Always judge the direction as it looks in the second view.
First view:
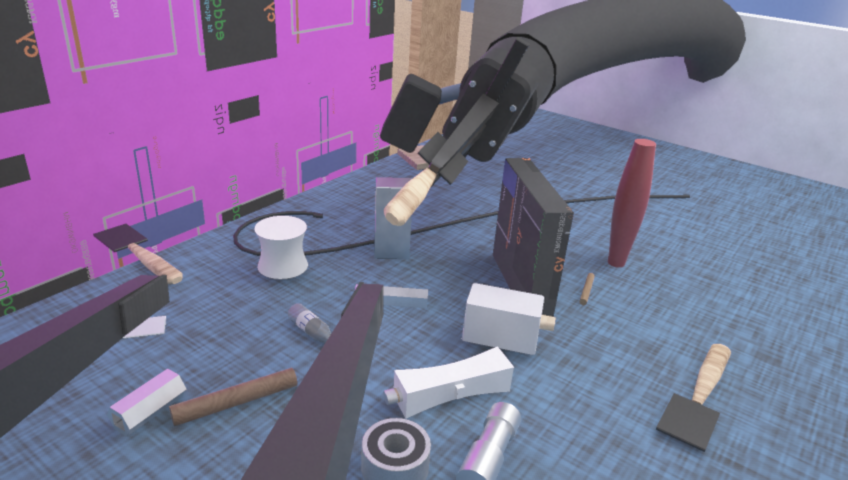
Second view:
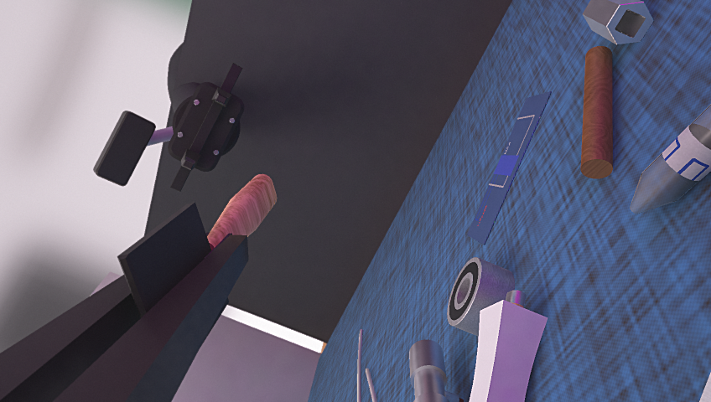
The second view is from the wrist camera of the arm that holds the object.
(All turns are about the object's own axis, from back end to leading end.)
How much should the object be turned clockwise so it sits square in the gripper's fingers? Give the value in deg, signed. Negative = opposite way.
+15
